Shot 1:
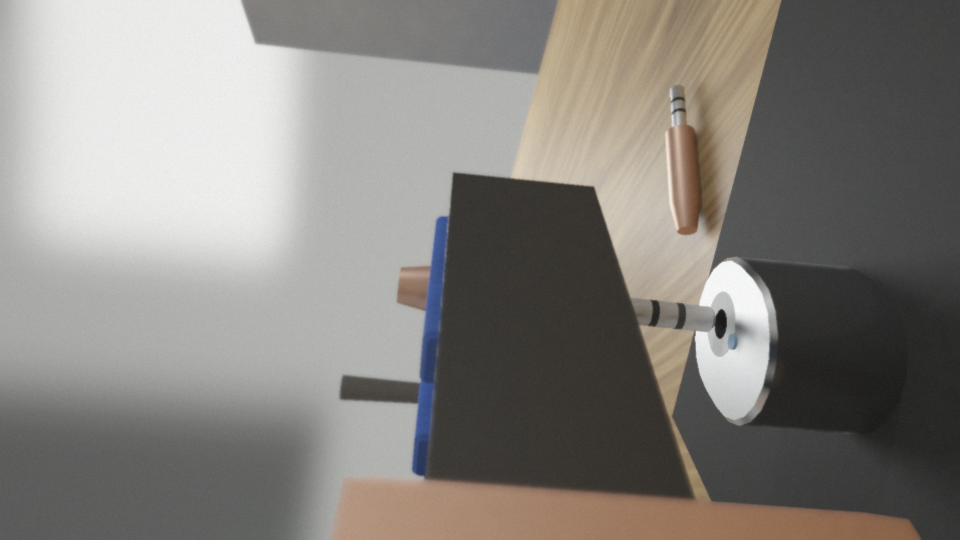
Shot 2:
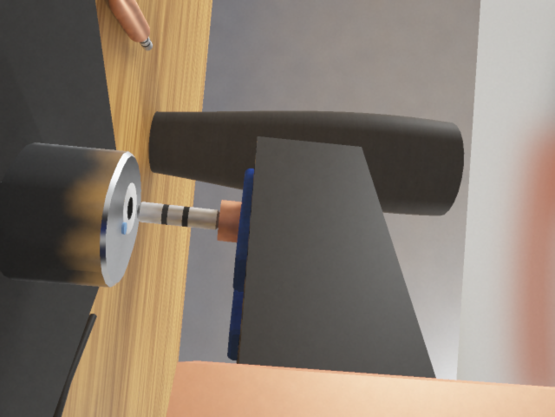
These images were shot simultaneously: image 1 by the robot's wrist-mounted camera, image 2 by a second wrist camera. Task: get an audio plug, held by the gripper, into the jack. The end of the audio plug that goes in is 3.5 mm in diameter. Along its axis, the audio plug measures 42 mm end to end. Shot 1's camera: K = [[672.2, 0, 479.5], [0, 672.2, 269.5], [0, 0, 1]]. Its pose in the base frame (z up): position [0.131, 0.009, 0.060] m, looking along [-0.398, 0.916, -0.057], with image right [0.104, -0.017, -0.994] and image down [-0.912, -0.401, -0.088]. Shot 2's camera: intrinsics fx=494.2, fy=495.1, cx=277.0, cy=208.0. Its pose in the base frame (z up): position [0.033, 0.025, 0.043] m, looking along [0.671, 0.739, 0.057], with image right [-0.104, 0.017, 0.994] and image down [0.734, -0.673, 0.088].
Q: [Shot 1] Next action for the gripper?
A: It's lined up and straight, so slide it straight in.
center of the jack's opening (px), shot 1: [720, 324]
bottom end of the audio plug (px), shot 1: [711, 319]
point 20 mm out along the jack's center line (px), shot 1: [572, 311]
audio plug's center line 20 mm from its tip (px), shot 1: [563, 303]
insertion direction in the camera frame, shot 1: [0.99, 0.09, 0.06]
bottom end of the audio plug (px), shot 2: [138, 211]
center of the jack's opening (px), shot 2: [129, 208]
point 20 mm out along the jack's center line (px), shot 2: [246, 218]
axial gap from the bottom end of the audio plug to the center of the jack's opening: 1.4 mm
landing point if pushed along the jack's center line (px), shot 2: [130, 210]
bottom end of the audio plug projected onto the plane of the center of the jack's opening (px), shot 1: [722, 320]
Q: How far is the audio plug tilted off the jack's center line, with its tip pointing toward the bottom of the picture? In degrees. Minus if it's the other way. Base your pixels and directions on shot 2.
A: -1
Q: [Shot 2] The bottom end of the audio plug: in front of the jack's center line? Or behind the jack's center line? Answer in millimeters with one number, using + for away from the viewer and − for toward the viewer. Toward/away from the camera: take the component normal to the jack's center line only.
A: 0.3
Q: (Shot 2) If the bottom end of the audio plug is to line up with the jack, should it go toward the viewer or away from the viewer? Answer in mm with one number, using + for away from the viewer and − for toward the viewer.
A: -0.3
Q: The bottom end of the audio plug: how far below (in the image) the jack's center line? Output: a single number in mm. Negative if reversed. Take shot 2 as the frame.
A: 0.4
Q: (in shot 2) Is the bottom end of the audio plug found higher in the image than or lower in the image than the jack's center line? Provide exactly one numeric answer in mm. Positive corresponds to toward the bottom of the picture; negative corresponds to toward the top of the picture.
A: 0.4
